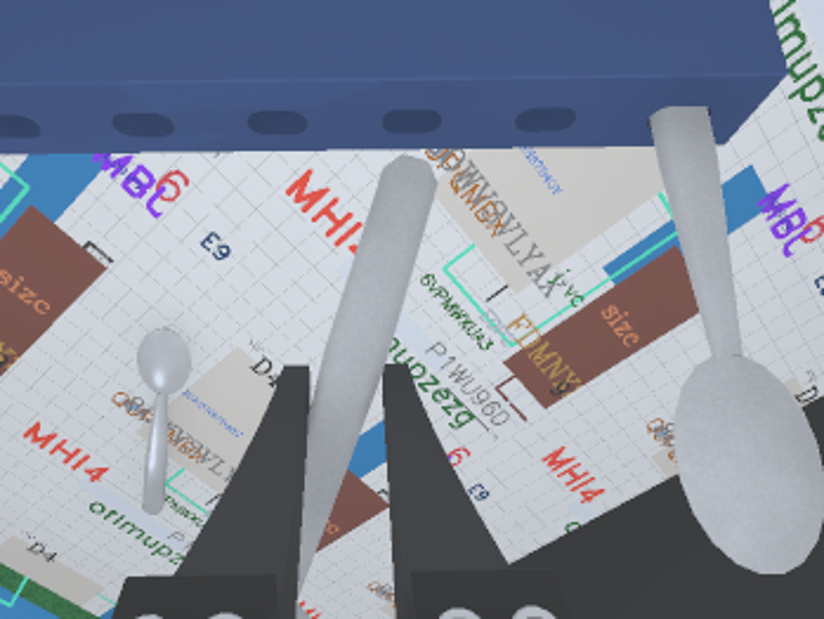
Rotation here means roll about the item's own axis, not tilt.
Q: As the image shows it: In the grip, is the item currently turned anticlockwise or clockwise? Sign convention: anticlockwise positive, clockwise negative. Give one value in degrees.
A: -2
